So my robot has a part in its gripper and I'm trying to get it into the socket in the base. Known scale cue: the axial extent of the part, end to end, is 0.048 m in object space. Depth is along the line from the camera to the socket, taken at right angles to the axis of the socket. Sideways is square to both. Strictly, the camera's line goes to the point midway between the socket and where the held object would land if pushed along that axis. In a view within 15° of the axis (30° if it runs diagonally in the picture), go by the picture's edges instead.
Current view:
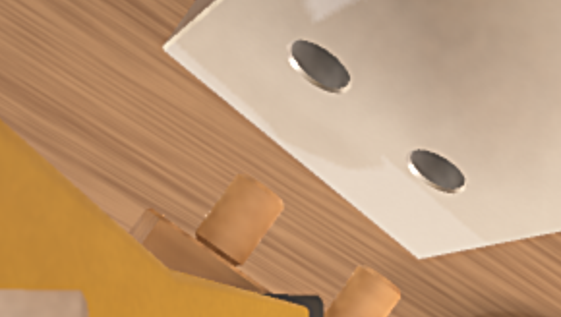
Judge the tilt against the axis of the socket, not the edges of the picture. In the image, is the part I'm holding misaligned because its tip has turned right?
Yes
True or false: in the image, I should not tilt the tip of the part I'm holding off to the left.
False
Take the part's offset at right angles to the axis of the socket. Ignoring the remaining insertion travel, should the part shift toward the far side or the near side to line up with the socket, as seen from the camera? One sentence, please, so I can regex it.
It should shift toward the near side.
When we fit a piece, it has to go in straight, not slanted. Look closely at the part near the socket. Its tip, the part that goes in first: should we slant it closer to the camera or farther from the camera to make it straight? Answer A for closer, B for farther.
B
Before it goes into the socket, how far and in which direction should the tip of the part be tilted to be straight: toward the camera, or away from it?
17° away from the camera
